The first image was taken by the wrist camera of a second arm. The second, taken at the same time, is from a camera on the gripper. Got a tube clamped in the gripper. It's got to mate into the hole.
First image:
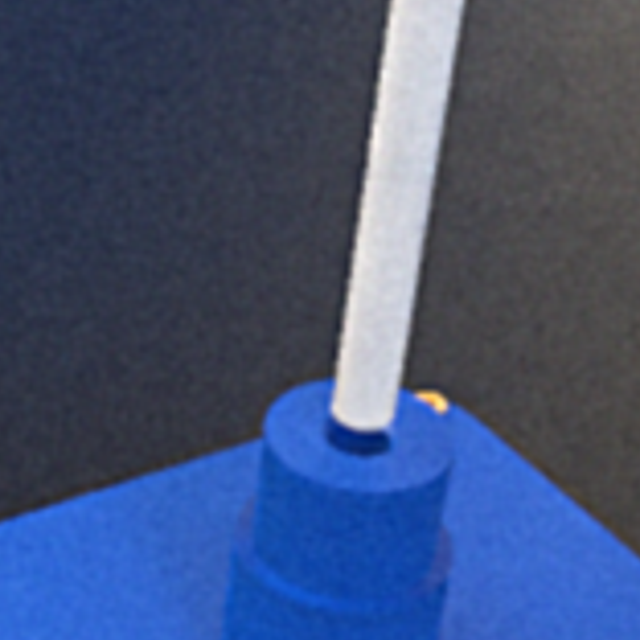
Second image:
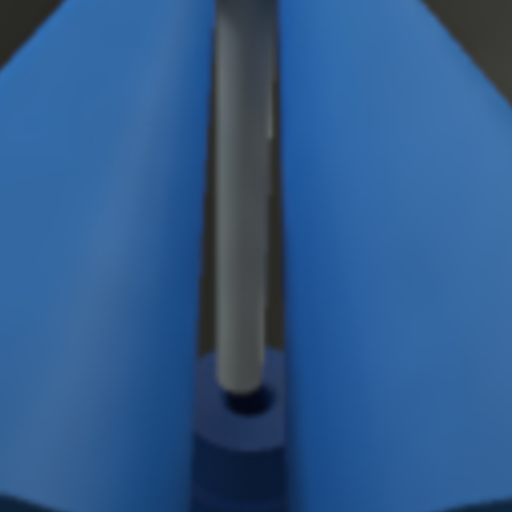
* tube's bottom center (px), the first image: (363, 411)
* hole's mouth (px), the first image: (359, 433)
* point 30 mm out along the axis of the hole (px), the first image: (397, 194)
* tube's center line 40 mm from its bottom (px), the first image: (415, 76)
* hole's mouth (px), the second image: (248, 396)
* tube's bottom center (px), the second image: (240, 375)
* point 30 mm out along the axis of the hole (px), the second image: (252, 263)
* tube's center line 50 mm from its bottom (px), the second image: (244, 122)
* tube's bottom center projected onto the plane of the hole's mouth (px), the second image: (239, 392)
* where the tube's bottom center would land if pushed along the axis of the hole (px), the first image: (358, 441)
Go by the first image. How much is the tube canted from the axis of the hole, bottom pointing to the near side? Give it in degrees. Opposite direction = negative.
0
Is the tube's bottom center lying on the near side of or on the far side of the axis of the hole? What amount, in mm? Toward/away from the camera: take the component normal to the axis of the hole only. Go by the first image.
near side, 1.5 mm
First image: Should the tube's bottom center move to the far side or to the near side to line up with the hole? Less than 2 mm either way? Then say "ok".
ok
